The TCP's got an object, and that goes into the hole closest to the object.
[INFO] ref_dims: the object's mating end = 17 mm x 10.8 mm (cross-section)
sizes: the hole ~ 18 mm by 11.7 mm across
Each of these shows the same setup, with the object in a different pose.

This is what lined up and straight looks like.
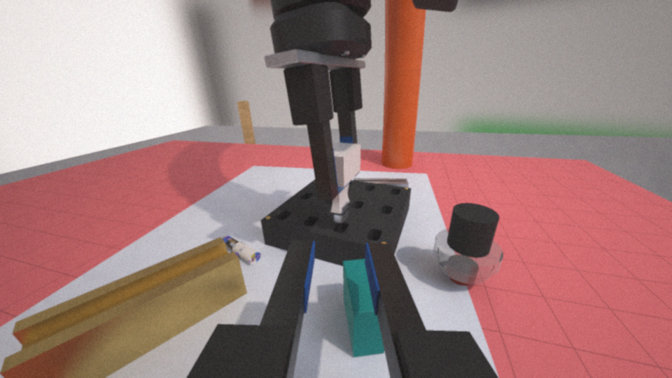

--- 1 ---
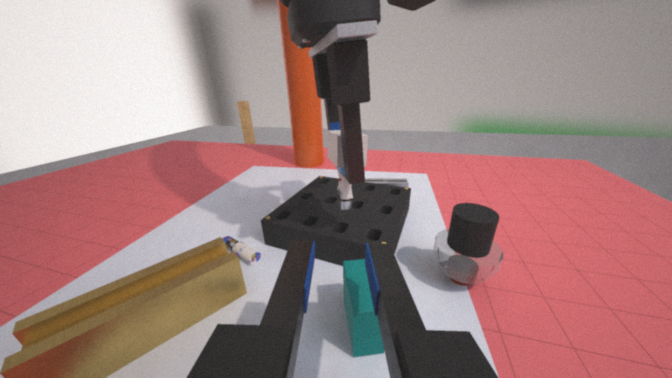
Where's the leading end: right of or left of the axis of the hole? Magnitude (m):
0.0035 m right
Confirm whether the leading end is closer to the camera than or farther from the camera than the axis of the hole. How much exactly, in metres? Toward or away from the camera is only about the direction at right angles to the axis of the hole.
0.0014 m farther
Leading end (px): (344, 206)
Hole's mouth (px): (341, 227)

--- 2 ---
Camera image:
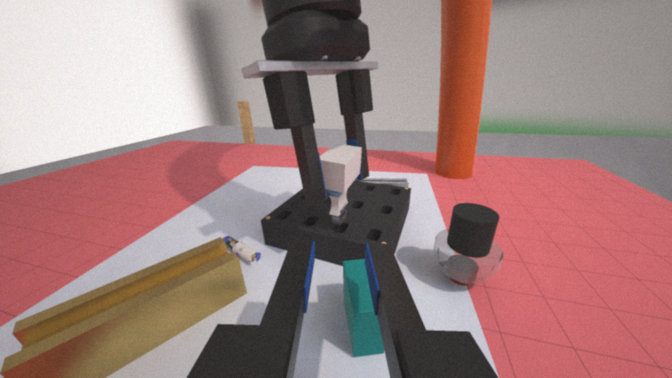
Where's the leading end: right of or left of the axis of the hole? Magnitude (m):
0.0020 m left
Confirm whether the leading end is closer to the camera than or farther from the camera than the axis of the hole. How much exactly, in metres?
0.0019 m farther
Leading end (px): (338, 219)
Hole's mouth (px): (341, 227)

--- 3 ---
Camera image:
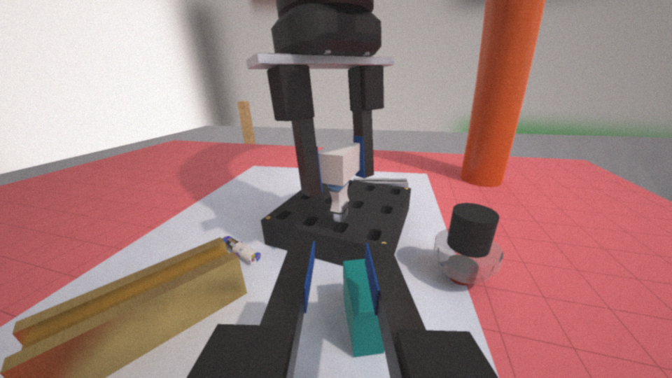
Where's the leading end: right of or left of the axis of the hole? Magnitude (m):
0.0004 m left
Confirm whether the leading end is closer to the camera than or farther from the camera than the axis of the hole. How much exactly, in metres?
0.0002 m farther
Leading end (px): (340, 217)
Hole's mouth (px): (341, 227)

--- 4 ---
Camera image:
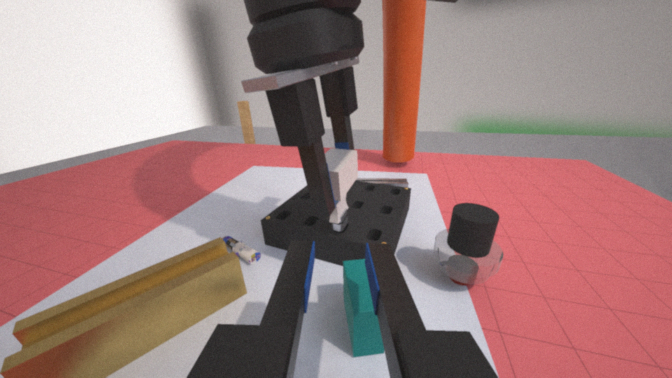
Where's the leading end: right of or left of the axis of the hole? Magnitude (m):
0.0008 m left
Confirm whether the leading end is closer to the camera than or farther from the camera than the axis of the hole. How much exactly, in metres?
0.0067 m closer
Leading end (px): (340, 225)
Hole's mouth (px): (341, 227)

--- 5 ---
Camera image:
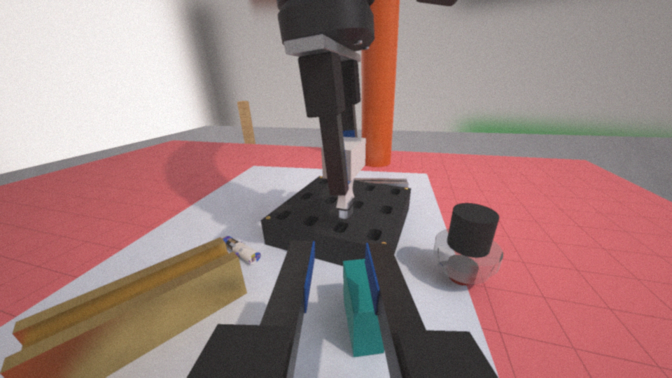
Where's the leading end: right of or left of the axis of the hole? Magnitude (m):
0.0047 m right
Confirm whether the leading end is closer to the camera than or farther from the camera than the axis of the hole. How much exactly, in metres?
0.0017 m closer
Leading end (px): (345, 214)
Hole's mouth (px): (341, 227)

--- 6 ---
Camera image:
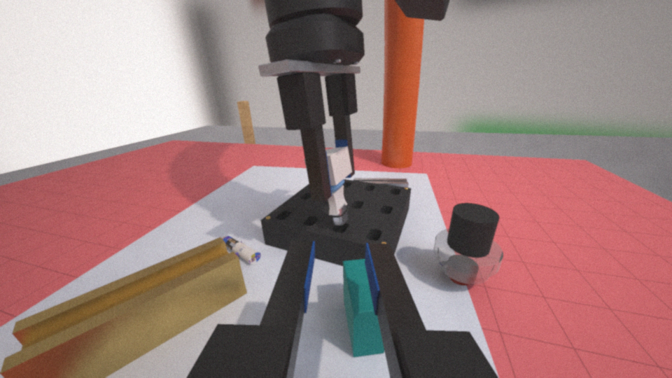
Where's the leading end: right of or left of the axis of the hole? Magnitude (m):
0.0001 m right
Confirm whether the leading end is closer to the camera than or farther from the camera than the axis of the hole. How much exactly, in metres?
0.0001 m closer
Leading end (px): (341, 221)
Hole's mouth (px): (341, 227)

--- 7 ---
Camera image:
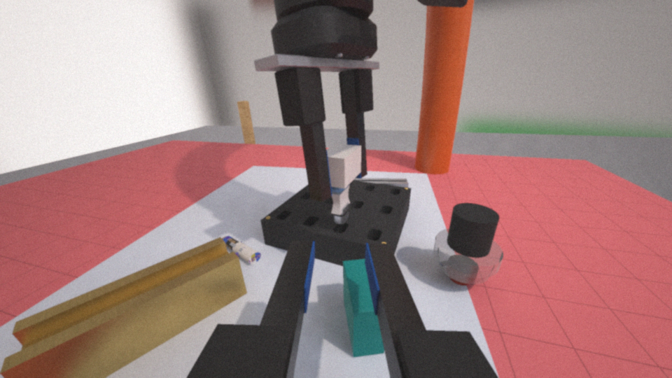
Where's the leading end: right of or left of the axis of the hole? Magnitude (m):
0.0003 m right
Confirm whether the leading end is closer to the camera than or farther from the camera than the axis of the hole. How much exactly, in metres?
0.0001 m closer
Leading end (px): (341, 219)
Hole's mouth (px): (341, 227)
